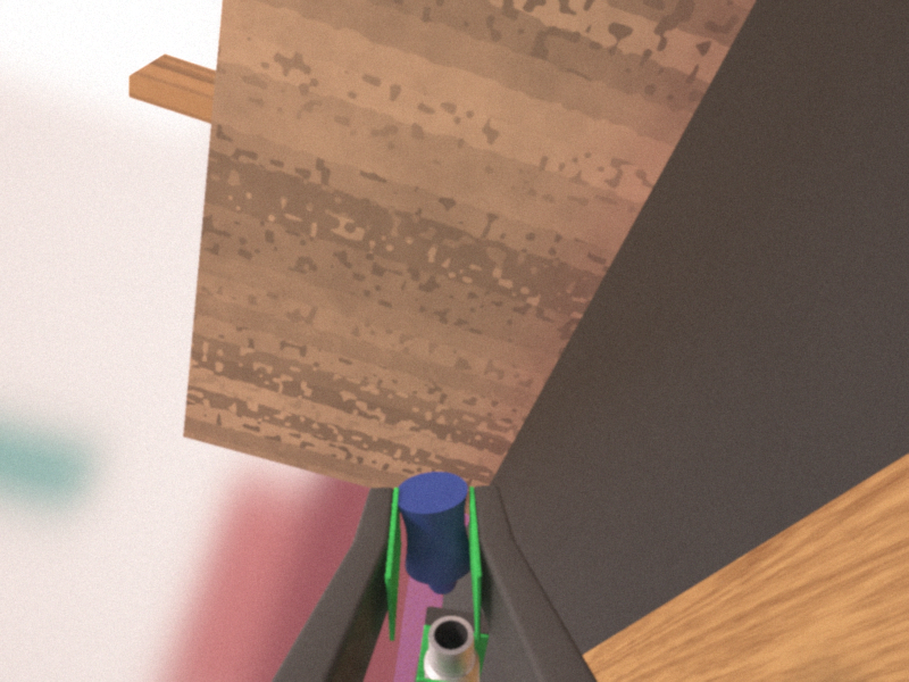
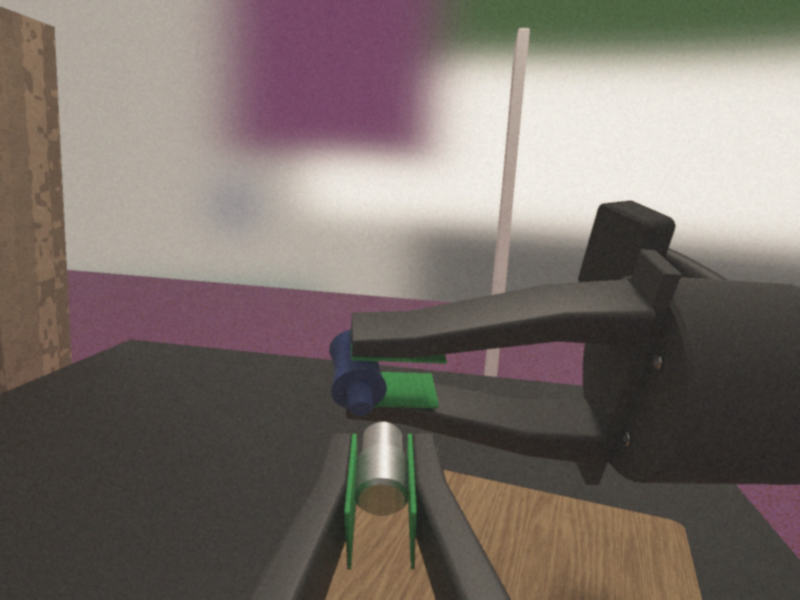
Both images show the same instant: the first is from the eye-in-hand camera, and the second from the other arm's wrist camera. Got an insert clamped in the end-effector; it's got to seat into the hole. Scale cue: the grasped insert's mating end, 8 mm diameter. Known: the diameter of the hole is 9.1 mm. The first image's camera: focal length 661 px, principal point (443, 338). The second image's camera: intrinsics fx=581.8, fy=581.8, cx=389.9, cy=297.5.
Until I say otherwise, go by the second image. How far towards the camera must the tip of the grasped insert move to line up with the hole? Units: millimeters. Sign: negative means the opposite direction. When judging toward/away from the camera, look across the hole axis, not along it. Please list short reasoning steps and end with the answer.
The second image: leading end at (361, 408), hole at (382, 437)
The first image: leading end at (443, 586), hole at (451, 634)
Let g be the gap along the axis, d the offset away from the second image's camera, and s the offset to the right in the second image
s ≈ -7.0 mm
In the second image it looks 8.6 mm out along the axis: 0.69 g - 0.72 d - 0.02 s = 8.6
In the first image it looks -1.7 mm across the axis (right is positive): 1.0 d - 0.06 s = -1.7
Solving: g = 10.0 mm, d = -2.1 mm
=> -2.1

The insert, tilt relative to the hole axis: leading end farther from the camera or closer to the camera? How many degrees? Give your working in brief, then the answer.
Leading end at (361, 408)
20 mm back along its center line: (356, 366)
If it were straight, that would be at (363, 370)
The difference has a component of 4.0 px closer to the camera
At about 2.32 px/mm, that's 4.0 / 2.32 = 1.7 mm
Its tail end leans asin(1.7 / 20) = 5° that way, so its leading end points farther from the camera
=> Farther, 5°

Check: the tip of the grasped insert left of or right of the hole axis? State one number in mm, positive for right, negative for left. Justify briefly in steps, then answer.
Leading end at (361, 408), hole at (382, 437)
Gap along the axis ≈ 10.0 mm
Pushed straight in, it lands at (359, 431)
Its miss has a component of 23.1 px left
Scale that way ≈ 3.3 px/mm
Offset = 23.1 / 3.3 = 7.0 mm
=> -7.0

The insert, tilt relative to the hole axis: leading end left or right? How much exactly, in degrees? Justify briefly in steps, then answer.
Leading end at (361, 408)
20 mm back along its center line: (356, 366)
If it were straight, that would be at (363, 370)
The difference has a component of 7.1 px left
At about 2.89 px/mm, that's 7.1 / 2.89 = 2.5 mm
Its tail end leans asin(2.5 / 20) = 7° that way, so its leading end points right
=> Right, 7°
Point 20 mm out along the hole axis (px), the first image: (449, 579)
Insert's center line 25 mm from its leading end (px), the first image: (432, 506)
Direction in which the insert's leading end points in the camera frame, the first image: [0.10, 0.93, 0.34]
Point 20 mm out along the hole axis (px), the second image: (383, 394)
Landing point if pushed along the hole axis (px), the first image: (444, 612)

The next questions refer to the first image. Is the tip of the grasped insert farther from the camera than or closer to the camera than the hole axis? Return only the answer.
Farther

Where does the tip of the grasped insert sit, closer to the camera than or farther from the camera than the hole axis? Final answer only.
Farther
